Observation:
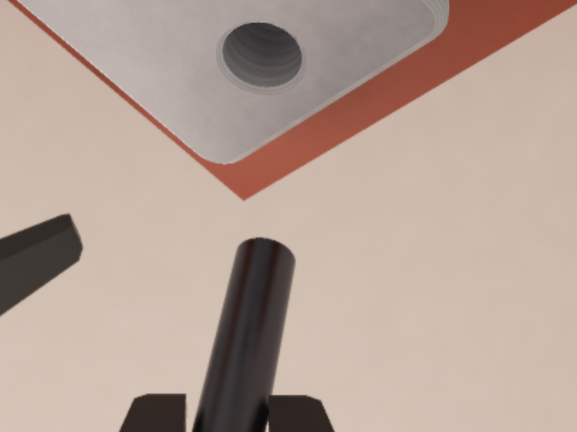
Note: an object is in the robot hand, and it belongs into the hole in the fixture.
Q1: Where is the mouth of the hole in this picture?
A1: (261, 58)

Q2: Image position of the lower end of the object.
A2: (265, 258)

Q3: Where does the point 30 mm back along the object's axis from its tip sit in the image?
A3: (230, 424)

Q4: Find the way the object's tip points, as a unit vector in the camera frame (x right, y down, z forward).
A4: [0.21, -0.56, 0.80]

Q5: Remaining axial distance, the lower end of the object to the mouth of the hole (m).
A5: 0.0026 m

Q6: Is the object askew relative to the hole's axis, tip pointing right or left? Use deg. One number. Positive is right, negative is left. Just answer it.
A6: 0.6

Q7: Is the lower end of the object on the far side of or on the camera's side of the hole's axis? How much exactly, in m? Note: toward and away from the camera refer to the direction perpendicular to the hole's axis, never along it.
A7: far side, 0.0388 m

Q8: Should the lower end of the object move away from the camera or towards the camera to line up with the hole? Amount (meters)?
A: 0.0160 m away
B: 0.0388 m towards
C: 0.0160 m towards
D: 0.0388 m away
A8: B
